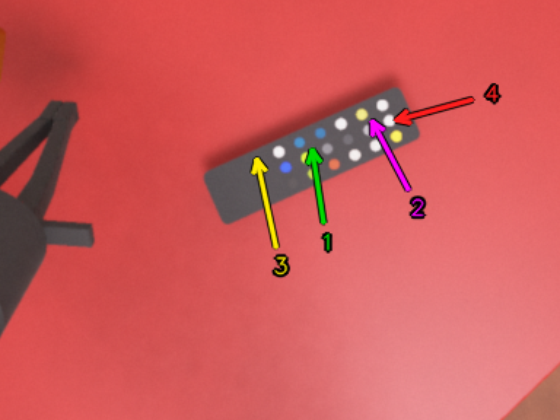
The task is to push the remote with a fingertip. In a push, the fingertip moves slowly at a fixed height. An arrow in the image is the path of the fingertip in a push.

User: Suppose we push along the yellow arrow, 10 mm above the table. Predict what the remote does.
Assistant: It slides, and turns clockwise by about 25° (seen from above).
